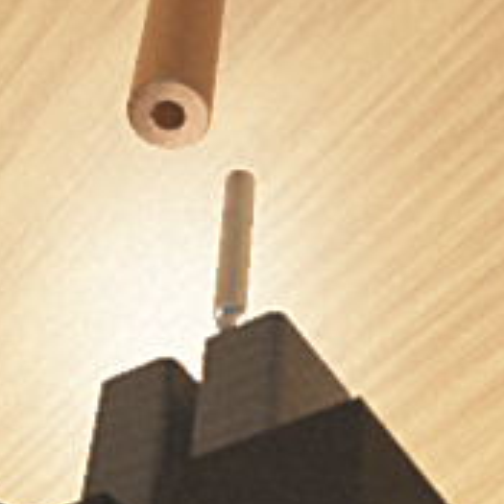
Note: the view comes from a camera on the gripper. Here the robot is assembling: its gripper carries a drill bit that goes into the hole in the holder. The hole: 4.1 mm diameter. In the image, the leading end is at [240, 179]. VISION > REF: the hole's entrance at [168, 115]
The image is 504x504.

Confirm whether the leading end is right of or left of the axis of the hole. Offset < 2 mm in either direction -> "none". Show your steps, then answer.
Leading end at [240, 179], hole at [168, 115]
Gap along the axis ≈ 4.5 mm
Pushed straight in, it lands at [242, 158]
Its miss has a component of 78.5 px right
Scale that way ≈ 8.25 px/mm
Offset = 78.5 / 8.25 = 9.5 mm
So: right
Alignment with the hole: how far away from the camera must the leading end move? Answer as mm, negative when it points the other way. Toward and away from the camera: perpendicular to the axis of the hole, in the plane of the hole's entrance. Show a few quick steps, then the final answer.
Leading end at [240, 179], hole at [168, 115]
Gap along the axis ≈ 4.5 mm
Pushed straight in, it lands at [242, 158]
Its miss has a component of 31.7 px away from the camera
Scale that way ≈ 6.83 px/mm
Offset = 31.7 / 6.83 = 4.6 mm
So: -4.6
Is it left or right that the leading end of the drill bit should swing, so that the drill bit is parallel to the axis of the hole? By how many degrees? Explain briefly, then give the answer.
Leading end at [240, 179]
20 mm back along its center line: [231, 288]
If it were straight, that would be at [231, 288]
The difference has a component of 0.0 px right
At about 9.15 px/mm, that's 0.0 / 9.15 = 0.0 mm
Its rear end leans asin(0.0 / 20) = 0° that way
So: 0 degrees
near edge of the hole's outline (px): [170, 101]
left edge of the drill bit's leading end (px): [225, 177]
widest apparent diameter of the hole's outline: 34 px
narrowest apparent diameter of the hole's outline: 28 px
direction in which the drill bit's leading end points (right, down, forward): [0.00, -0.70, 0.71]
